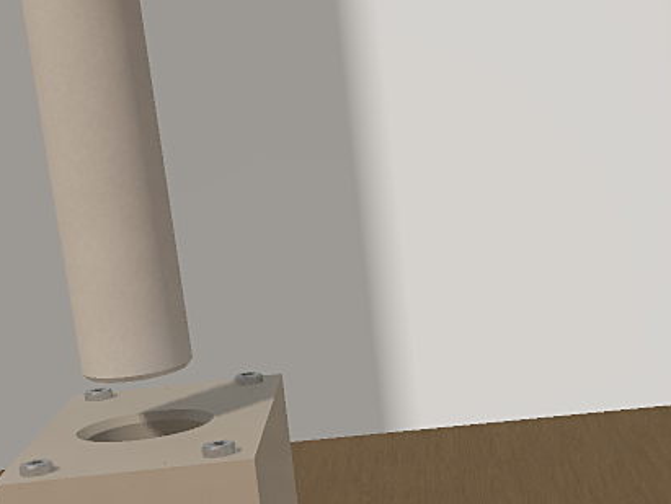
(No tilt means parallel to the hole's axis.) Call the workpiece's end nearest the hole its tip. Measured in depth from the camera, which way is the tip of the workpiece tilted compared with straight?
Away from the camera
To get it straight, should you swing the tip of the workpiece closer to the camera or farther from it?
closer
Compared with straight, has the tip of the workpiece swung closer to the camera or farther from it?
farther
